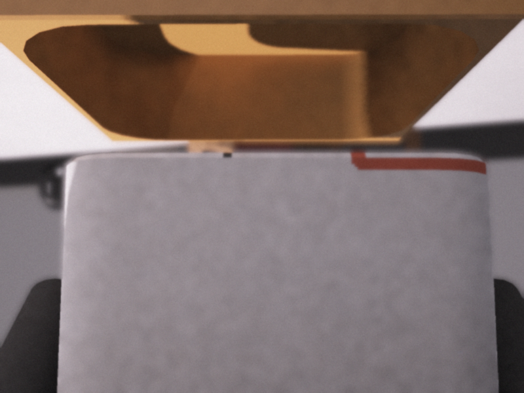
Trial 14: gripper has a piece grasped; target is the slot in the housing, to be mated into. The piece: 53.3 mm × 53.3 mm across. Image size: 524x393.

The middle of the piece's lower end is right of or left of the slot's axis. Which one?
Right

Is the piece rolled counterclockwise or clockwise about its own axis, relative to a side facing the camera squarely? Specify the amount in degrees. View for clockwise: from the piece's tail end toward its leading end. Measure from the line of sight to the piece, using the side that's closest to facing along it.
1° clockwise

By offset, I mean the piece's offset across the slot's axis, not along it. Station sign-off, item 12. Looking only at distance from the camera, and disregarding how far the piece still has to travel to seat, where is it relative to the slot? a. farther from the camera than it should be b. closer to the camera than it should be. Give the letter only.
b

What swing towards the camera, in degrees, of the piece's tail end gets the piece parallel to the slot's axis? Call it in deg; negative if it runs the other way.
1

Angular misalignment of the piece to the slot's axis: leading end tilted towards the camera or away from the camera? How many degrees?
1° towards

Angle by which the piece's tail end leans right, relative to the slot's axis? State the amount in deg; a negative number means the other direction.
0
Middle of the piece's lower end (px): [273, 183]
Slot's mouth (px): [253, 99]
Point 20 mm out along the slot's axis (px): [253, 218]
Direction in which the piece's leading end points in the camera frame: [0.00, -0.99, 0.12]
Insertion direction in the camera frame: [0.00, -0.99, 0.13]
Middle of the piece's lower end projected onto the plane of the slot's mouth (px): [273, 94]
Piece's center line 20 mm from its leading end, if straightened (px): [274, 310]
